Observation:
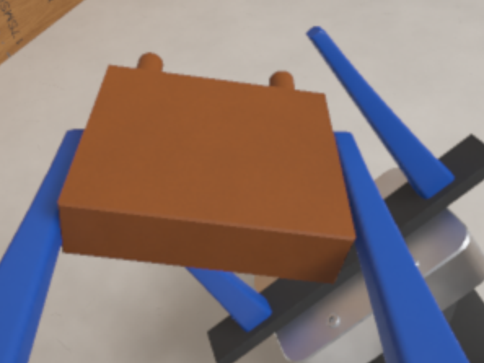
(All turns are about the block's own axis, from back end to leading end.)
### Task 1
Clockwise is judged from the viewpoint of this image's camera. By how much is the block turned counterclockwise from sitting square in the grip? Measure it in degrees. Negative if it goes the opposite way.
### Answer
-7

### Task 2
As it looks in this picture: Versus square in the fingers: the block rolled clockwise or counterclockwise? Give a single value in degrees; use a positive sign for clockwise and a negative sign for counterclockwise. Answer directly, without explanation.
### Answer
7

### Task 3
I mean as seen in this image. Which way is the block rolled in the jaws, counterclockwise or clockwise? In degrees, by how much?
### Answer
7 degrees clockwise

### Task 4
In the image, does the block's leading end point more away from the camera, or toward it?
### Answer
away

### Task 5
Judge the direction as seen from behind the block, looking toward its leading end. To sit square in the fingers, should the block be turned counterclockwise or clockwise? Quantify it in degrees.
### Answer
7 degrees counterclockwise
